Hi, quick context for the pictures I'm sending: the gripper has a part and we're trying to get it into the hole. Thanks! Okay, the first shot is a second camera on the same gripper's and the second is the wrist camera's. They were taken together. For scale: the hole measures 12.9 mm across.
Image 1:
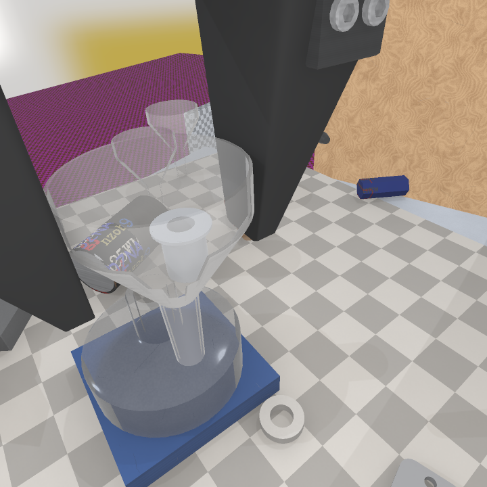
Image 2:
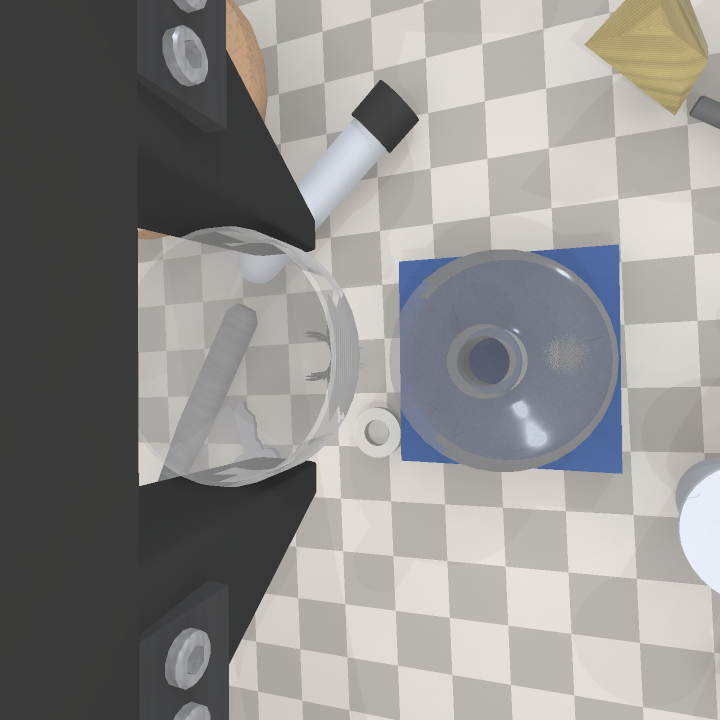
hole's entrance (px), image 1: (150, 290)
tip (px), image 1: (190, 353)
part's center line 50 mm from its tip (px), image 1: (161, 217)
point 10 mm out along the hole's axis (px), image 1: (144, 270)
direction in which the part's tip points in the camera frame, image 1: [0.05, 0.80, 0.59]
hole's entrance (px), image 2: (482, 361)
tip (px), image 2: (354, 355)
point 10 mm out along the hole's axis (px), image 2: (476, 362)
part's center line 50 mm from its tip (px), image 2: (254, 356)
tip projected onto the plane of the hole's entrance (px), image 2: (354, 355)
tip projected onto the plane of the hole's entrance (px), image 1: (190, 353)

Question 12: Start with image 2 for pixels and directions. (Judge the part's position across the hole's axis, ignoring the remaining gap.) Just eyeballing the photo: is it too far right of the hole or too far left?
It's too far left.

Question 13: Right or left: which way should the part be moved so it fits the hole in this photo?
right

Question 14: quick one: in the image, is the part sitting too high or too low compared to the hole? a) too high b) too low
a

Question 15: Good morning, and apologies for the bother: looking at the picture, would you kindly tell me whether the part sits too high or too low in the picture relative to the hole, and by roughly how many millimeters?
Too high, by 1 mm
